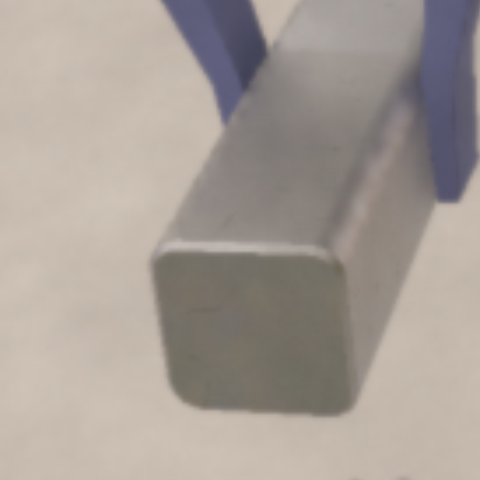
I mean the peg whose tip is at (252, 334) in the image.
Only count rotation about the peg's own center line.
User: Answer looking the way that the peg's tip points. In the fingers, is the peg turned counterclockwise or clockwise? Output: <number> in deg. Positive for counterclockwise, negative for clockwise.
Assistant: 3
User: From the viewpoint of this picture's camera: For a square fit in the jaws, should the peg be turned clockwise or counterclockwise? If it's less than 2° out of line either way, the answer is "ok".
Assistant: Counterclockwise
